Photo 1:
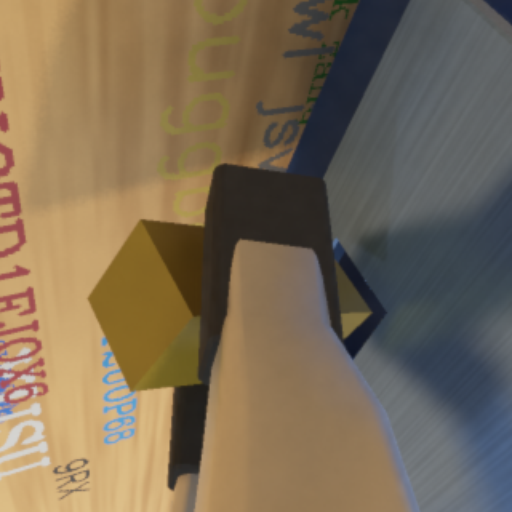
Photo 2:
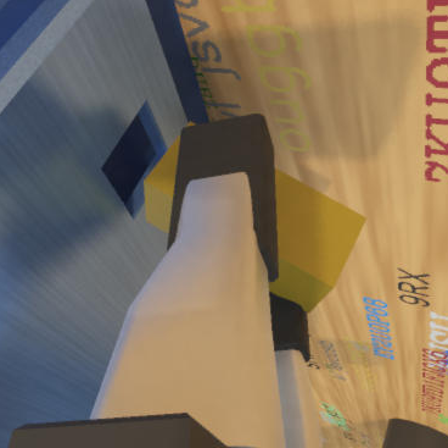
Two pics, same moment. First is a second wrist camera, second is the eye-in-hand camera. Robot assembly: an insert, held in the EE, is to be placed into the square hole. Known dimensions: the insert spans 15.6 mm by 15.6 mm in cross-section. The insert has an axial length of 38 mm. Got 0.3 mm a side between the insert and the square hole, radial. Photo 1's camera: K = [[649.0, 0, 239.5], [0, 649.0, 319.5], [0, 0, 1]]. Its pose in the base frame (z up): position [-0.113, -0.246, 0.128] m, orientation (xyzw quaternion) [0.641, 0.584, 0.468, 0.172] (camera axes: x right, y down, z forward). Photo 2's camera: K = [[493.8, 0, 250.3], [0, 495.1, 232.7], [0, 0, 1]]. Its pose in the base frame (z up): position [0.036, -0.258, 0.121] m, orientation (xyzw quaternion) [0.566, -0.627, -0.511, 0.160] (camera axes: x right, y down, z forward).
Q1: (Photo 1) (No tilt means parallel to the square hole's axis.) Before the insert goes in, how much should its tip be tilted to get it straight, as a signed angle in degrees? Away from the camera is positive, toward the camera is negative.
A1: -18°
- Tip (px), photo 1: x=316, y=305
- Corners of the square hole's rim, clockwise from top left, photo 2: x=146, y=102, x=169, y=157, x=134, y=217, x=103, y=168
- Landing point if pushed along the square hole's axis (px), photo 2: x=142, y=166
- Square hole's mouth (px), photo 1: x=339, y=306
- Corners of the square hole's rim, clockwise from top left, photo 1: x=336, y=240, x=384, y=312, x=343, y=370, x=302, y=301

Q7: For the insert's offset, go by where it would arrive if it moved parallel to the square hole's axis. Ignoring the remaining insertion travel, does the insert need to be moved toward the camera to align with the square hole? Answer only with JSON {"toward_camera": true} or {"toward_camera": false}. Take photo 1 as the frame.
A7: {"toward_camera": false}

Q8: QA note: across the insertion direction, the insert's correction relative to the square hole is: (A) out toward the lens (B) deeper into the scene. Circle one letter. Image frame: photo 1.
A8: B
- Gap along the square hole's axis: 5.7 mm
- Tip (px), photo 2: x=167, y=173
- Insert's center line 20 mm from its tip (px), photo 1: x=232, y=306
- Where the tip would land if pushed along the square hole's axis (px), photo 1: x=343, y=301
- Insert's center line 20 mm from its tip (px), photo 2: x=256, y=222
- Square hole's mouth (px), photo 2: x=139, y=162
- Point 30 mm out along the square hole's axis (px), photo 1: x=183, y=332
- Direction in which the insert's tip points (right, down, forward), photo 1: [0.70, -0.02, 0.72]

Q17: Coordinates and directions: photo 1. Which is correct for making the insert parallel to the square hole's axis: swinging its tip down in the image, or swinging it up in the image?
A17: Up

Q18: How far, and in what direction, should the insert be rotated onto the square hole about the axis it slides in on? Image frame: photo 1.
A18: 2 degrees counterclockwise
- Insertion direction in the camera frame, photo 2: [-0.92, -0.26, 0.30]
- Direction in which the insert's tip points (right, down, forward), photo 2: [-0.87, -0.49, 0.07]

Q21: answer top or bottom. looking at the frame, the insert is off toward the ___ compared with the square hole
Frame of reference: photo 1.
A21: top

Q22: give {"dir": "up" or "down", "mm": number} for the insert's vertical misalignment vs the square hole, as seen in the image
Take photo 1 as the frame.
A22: {"dir": "up", "mm": 0.8}
